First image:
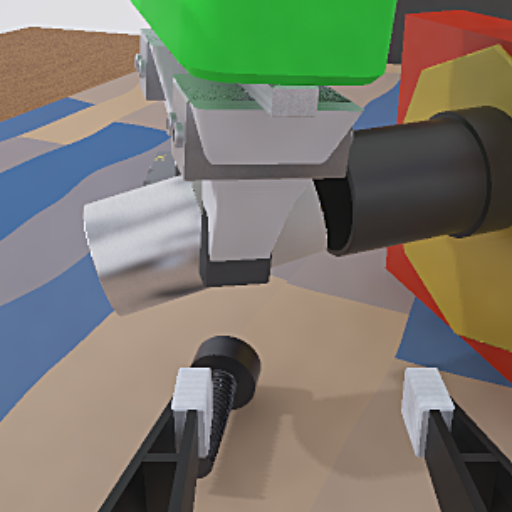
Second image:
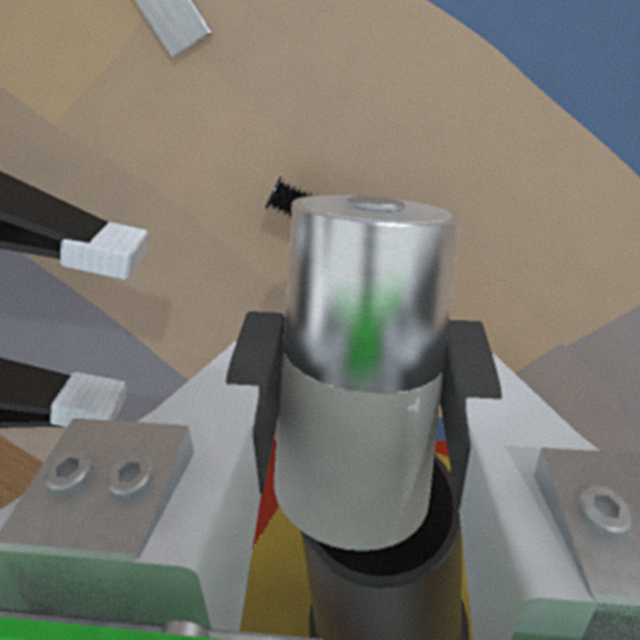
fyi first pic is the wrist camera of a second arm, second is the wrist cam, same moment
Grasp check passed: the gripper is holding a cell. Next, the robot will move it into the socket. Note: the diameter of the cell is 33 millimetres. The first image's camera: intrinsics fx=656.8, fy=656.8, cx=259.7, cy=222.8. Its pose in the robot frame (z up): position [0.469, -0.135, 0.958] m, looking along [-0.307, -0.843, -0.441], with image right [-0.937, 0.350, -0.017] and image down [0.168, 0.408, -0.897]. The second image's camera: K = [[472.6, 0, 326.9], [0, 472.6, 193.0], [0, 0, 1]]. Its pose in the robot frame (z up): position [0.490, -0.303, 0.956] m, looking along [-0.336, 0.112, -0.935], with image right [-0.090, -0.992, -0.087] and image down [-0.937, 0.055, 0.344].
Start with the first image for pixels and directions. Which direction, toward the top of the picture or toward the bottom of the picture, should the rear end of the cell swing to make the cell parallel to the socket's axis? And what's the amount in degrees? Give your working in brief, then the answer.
Tip at (308, 195)
50 mm back along its center line: (141, 249)
If it were straight, that would be at (135, 225)
The difference has a component of 25.1 px toward the bottom of the picture
At about 3.66 px/mm, that's 25.1 / 3.66 = 6.9 mm
Its rear end leans asin(6.9 / 50) = 8° that way, so its tip points toward the top of the picture
Answer: Up, 8°
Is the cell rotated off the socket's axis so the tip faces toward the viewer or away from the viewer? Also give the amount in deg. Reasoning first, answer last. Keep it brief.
If it were straight, the cell would be seen about 68° from end-on
It's seen about 81° from end-on
Its rear end leans 81 - 68 = 13° away from the viewer, so its tip points toward the viewer
Answer: Toward, 13°
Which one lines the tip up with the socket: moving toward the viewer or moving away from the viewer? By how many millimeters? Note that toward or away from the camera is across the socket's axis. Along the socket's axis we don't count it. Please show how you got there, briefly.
The first image: tip at (308, 195), socket at (326, 196)
The second image: tip at (350, 484), socket at (378, 496)
Let g be the gap along the axis, d the offset away from the first image's camera, and s the offset downward in the first image
s ≈ -1.2 mm
In the first image it looks 5.2 mm out along the axis: 0.91 g + 0.41 d = 5.2
In the second image it looks -5.7 mm across the axis (right is positive): 0.92 d - 0.39 s = -5.7
Solving: g = 8.7 mm, d = -6.7 mm
Answer: Away, 6.7 mm
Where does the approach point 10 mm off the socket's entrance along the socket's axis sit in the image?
(296, 201)
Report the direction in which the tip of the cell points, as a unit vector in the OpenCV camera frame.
[0.95, -0.30, 0.08]
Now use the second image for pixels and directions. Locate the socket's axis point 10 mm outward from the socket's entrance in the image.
(375, 463)
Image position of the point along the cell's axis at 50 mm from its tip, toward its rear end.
(370, 260)
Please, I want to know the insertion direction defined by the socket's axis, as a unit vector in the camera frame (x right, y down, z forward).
[0.09, 0.94, 0.34]
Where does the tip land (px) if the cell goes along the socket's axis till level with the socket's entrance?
(353, 512)
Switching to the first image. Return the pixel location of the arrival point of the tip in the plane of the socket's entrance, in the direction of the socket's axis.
(335, 191)
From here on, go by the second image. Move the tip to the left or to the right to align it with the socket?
Right
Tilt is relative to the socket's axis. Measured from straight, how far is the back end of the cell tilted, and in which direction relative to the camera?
12°, away from the camera
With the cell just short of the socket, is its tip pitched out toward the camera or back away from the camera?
Out toward the camera
